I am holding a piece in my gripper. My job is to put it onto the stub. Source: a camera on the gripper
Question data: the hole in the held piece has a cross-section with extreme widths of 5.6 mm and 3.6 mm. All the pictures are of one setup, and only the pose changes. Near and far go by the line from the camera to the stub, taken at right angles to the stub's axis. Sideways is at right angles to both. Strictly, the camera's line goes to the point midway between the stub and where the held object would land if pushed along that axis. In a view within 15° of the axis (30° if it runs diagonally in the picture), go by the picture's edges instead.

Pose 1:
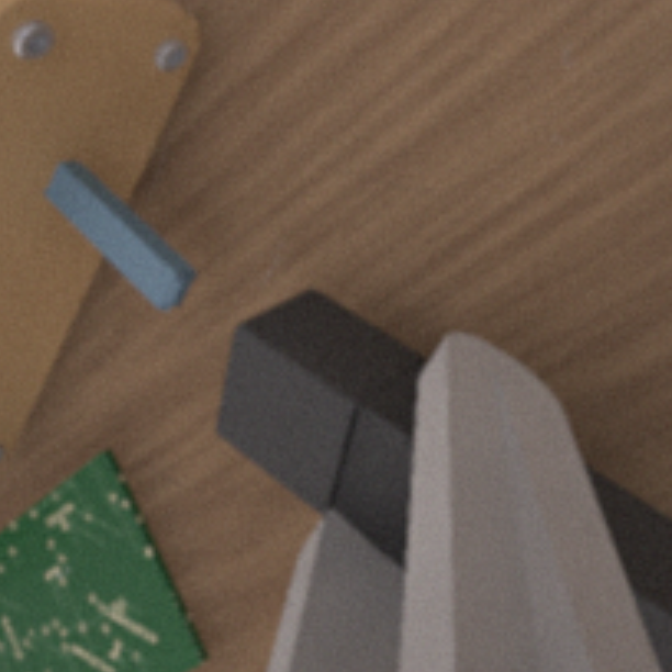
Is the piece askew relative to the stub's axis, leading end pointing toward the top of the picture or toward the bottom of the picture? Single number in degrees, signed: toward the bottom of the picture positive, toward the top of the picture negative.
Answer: 8
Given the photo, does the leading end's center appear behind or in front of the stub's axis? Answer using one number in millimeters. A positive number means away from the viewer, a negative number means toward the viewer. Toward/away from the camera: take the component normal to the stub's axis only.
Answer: 2
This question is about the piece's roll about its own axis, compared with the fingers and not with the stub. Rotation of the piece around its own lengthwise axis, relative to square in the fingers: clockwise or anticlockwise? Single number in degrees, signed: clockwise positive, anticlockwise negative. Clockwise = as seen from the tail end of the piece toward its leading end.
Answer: -20
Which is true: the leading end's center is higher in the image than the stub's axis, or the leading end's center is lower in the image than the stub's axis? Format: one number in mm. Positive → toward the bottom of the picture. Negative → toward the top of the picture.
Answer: -1
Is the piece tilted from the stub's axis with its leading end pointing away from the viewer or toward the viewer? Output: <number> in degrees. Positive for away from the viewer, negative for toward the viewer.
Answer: 6
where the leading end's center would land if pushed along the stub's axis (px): [195, 291]

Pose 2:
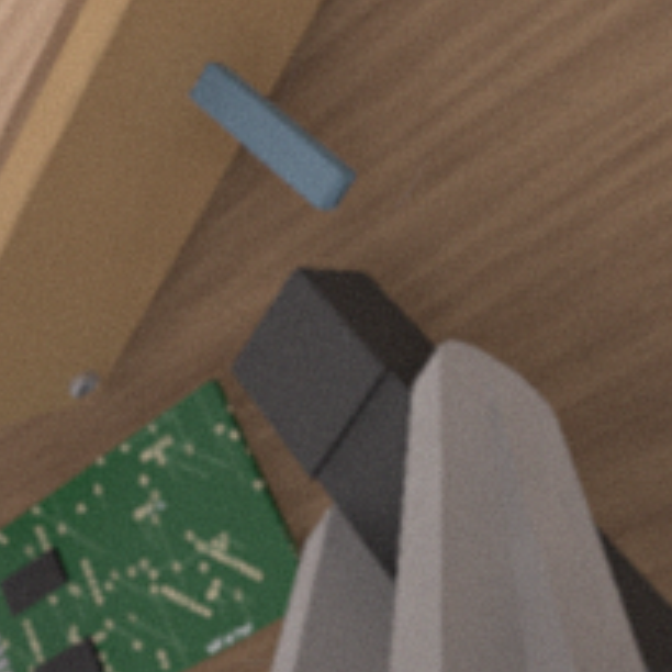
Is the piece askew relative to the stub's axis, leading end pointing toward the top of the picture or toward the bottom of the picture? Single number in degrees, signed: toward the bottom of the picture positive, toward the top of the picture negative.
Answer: -5
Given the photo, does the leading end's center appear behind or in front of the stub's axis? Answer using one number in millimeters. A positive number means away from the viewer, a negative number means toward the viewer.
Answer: 7
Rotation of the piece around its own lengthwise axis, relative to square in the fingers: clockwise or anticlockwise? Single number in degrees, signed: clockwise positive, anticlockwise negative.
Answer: -4
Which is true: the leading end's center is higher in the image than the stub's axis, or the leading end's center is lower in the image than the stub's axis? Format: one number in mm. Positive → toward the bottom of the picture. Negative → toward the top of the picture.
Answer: 13
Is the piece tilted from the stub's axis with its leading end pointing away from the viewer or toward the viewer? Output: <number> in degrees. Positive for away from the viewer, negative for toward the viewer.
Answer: 10
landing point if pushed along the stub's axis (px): [280, 299]

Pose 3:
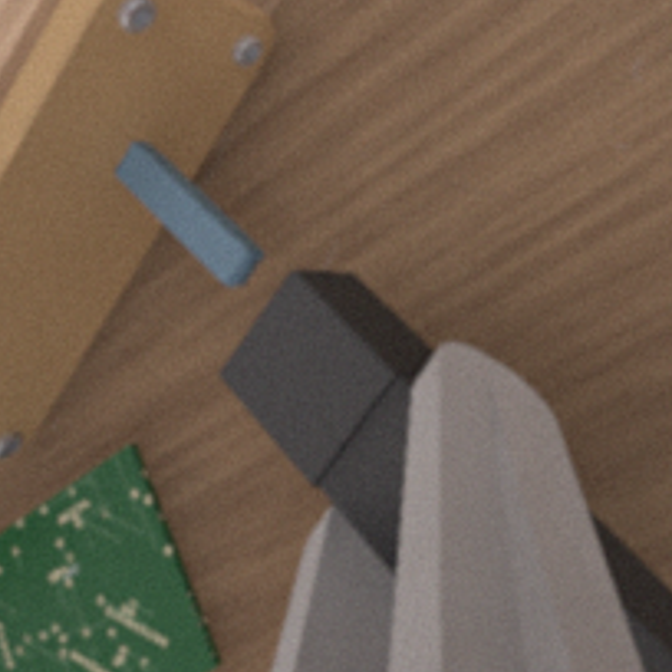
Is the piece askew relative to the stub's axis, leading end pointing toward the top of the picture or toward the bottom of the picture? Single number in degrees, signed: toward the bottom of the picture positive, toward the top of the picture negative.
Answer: -2
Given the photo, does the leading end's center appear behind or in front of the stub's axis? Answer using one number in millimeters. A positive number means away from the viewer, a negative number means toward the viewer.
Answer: -2
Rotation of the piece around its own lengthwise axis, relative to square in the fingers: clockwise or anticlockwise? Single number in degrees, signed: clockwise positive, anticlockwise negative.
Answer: 0
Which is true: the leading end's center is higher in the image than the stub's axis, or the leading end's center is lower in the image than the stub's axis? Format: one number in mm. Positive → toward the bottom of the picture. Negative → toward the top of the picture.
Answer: 1
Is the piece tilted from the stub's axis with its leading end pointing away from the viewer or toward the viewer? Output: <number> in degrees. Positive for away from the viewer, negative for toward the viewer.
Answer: 1
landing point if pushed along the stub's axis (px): [239, 272]
